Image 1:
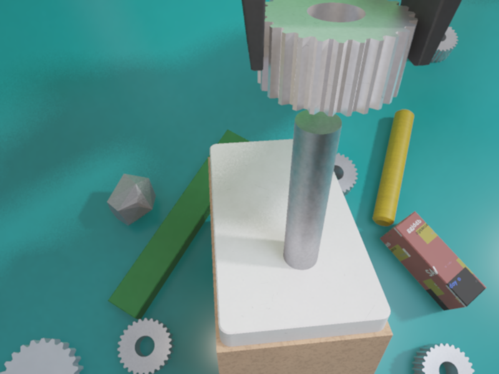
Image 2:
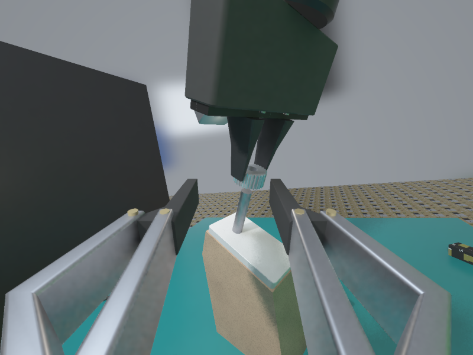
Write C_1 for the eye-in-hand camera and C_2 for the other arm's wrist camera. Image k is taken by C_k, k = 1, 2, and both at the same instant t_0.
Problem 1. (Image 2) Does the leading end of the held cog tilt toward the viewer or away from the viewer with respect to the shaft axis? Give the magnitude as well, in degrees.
0 degrees
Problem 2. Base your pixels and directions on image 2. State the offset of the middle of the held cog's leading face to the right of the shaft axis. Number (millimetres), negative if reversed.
-0.4
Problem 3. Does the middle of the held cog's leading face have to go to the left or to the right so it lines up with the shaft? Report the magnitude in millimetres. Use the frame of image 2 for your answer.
0.4 mm right
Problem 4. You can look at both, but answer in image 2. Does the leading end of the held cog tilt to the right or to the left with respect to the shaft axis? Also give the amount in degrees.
0 degrees
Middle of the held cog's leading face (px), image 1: (326, 79)
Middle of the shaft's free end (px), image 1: (318, 120)
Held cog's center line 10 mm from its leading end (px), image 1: (333, 34)
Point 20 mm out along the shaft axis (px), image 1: (329, 37)
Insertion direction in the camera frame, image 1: [0.00, 0.74, 0.67]
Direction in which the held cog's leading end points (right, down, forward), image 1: [0.00, 0.74, 0.67]
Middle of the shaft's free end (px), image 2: (246, 191)
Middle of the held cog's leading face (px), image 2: (248, 181)
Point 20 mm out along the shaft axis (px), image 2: (250, 173)
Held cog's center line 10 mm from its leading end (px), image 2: (250, 172)
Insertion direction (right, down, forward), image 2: [-0.19, 0.89, 0.42]
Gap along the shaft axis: 10.7 mm
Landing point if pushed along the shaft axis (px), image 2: (246, 191)
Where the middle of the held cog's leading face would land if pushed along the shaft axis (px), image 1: (321, 120)
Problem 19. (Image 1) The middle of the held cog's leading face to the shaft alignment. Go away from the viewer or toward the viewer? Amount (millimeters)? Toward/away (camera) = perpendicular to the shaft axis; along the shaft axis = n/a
0.1 mm toward
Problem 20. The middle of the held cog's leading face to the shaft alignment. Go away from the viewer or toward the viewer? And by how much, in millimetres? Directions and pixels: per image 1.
0.1 mm toward
